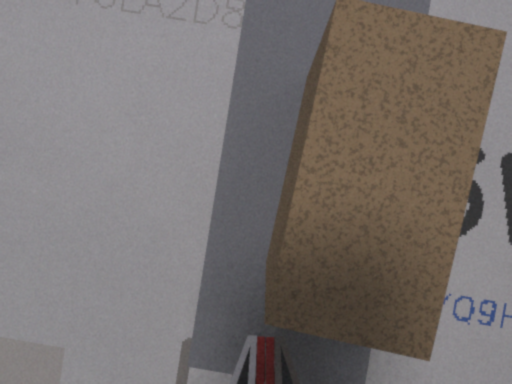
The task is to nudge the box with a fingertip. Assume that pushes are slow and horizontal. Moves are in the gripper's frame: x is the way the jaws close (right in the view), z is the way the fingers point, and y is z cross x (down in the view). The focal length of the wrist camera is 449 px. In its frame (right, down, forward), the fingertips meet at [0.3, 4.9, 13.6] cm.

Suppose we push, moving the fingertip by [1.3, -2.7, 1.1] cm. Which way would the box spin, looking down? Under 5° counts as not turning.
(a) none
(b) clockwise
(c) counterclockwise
a

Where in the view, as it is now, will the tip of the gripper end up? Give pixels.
[311, 257]

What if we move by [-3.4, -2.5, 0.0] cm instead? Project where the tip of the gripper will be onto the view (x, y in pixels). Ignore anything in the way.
[145, 279]
